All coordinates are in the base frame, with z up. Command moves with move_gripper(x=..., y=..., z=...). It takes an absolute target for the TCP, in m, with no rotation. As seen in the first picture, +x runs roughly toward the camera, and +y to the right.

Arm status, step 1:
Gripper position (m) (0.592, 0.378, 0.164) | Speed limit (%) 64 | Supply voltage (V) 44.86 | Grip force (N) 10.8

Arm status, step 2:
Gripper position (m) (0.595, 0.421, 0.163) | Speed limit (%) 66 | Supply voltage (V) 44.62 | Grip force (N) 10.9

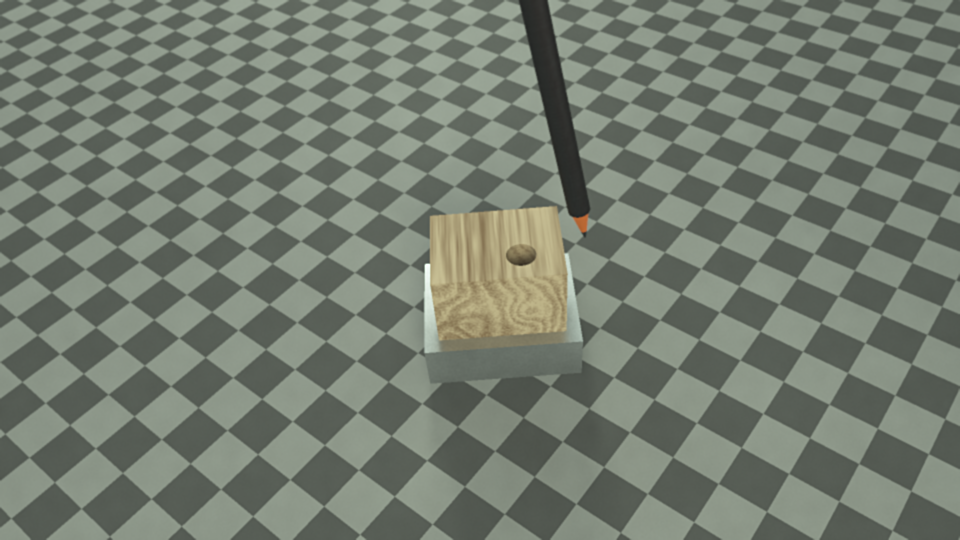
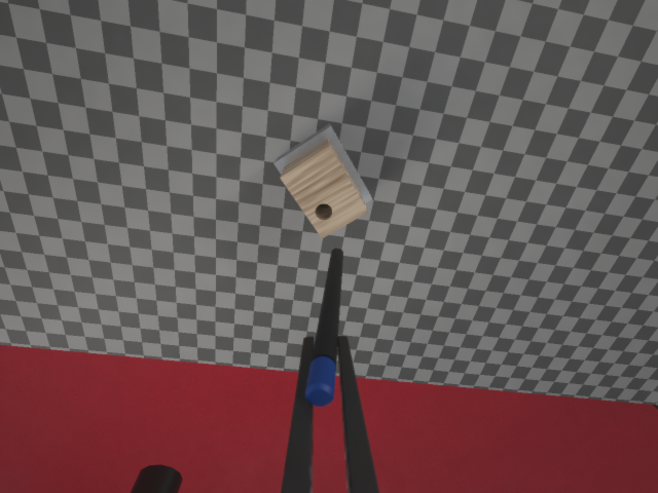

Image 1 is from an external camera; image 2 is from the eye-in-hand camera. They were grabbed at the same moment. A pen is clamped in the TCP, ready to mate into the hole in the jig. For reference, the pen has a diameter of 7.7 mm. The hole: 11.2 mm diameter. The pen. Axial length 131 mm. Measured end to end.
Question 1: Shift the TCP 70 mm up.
move_gripper(x=0.595, y=0.421, z=0.233)
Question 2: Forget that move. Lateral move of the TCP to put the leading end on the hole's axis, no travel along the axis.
move_gripper(x=0.593, y=0.398, z=0.163)
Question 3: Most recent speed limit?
66%
